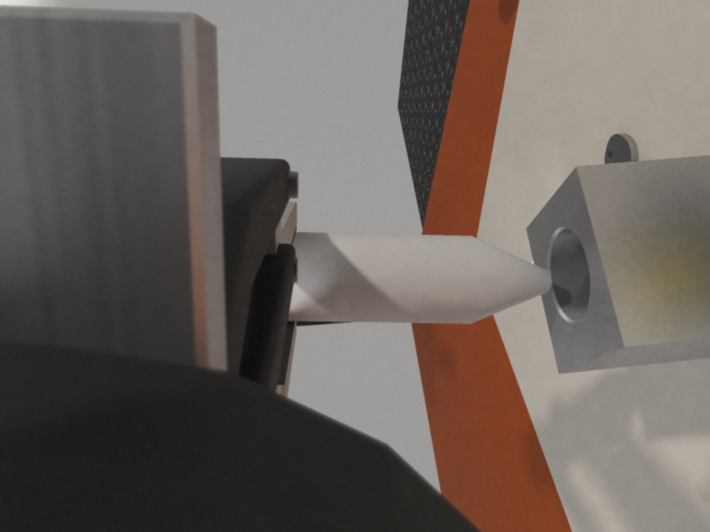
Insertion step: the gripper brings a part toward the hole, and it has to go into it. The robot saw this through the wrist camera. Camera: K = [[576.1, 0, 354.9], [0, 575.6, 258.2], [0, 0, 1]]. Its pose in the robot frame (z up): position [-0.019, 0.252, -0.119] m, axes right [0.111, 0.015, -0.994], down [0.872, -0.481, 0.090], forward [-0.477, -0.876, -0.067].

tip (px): (547, 281)
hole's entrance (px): (566, 274)
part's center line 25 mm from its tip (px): (458, 279)
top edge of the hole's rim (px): (561, 229)
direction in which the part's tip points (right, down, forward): [1.00, 0.02, 0.05]
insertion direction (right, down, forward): [0.99, -0.09, 0.07]
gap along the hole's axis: 0.48 cm
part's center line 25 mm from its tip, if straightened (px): (459, 289)
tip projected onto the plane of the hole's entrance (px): (563, 279)
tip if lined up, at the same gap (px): (549, 276)

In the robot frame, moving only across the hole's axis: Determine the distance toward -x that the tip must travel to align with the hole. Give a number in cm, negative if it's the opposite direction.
0.01

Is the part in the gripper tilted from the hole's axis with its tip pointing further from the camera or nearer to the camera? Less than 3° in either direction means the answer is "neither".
neither

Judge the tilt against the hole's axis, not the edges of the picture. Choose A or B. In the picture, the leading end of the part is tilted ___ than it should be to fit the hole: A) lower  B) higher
A

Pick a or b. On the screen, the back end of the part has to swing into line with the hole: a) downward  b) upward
a

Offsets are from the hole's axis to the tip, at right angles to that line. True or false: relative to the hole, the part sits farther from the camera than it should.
True

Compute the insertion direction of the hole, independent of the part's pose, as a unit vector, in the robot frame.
[0.00, 0.00, -1.00]

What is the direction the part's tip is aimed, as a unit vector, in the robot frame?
[0.11, -0.04, -0.99]
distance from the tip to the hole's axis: 0.26 cm
